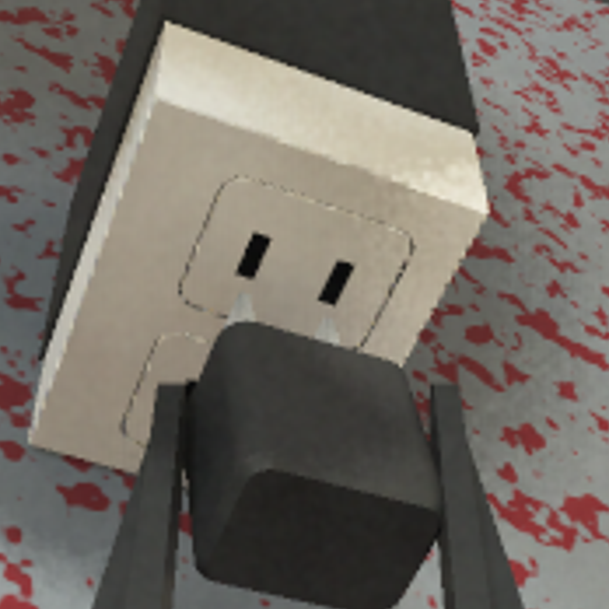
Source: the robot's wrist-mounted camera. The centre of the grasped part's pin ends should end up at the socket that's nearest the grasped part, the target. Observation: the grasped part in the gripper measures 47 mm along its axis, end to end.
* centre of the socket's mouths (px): (295, 269)
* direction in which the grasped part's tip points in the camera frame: [-0.13, -0.60, 0.79]
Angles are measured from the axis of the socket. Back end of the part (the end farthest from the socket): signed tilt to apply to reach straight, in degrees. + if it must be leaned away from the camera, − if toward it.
4°
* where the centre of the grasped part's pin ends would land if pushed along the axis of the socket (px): (278, 296)
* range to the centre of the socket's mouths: 20.2 cm
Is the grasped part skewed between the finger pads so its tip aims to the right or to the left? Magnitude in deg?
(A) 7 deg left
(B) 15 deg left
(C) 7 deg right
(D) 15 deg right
A
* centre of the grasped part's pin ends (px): (278, 322)
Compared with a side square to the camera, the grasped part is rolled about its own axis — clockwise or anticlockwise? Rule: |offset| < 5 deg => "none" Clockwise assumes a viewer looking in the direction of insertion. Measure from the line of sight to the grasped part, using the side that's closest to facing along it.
clockwise
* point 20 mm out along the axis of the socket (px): (297, 355)
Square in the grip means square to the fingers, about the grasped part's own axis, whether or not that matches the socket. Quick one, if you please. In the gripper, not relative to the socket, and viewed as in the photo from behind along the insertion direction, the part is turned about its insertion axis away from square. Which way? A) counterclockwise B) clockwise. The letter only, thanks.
B
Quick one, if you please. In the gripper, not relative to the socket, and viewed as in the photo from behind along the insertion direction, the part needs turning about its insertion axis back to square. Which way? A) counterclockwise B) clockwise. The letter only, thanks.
A
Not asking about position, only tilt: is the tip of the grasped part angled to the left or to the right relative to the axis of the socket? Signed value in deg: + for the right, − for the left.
-6
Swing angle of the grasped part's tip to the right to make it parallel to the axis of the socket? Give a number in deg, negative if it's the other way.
6
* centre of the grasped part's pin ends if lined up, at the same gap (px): (295, 295)
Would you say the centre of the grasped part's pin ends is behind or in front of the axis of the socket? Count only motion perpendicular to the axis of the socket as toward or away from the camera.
behind
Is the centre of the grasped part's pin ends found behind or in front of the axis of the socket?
behind
